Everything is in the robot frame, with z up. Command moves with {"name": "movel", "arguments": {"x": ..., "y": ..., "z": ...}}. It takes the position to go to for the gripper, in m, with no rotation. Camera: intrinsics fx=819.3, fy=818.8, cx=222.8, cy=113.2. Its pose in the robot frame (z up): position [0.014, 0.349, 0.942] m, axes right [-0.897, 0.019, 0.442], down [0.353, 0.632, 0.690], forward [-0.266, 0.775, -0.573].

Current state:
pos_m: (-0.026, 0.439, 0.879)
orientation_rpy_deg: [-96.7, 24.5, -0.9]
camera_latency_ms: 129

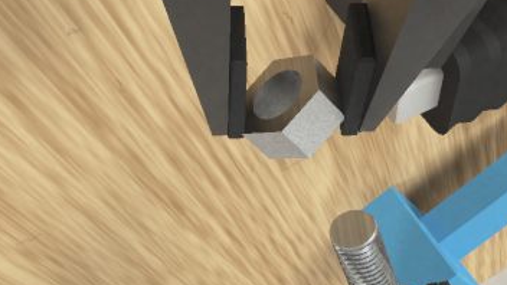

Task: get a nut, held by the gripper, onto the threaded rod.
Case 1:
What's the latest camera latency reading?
129 ms
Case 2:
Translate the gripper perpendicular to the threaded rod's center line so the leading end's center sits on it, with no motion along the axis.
{"name": "movel", "arguments": {"x": -0.026, "y": 0.438, "z": 0.882}}
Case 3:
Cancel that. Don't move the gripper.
{"name": "movel", "arguments": {"x": -0.026, "y": 0.439, "z": 0.879}}
